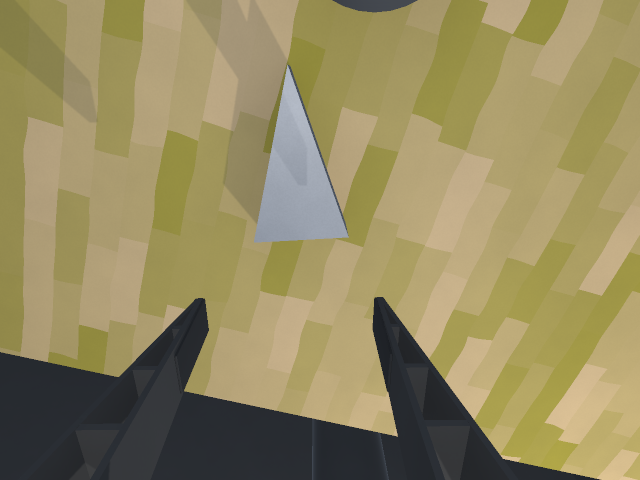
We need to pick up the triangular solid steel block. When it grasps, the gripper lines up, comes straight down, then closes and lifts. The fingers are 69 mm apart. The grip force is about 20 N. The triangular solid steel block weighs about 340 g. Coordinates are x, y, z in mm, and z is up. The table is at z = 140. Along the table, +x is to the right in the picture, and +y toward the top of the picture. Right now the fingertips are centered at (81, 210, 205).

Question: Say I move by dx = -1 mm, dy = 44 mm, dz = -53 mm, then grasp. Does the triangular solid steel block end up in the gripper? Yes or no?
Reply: Yes

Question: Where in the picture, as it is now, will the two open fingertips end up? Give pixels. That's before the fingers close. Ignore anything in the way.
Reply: (222, 180) and (360, 180)
